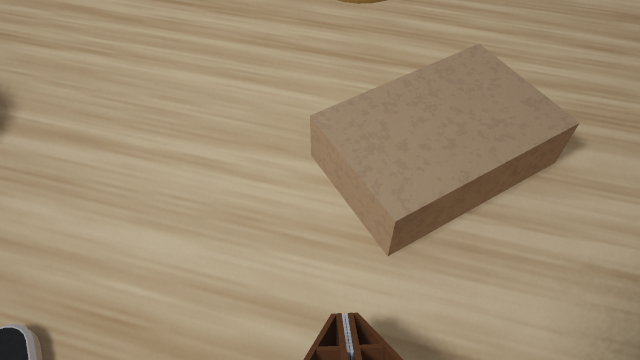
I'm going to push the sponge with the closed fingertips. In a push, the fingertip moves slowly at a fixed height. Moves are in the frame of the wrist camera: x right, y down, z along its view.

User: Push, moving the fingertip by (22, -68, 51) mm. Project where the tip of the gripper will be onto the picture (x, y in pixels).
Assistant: (387, 142)

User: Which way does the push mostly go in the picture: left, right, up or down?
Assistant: up

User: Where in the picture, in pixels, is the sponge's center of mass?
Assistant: (437, 140)

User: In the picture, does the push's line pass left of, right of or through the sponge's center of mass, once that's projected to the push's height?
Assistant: Left of it

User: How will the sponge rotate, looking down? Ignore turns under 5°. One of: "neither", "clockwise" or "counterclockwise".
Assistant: clockwise
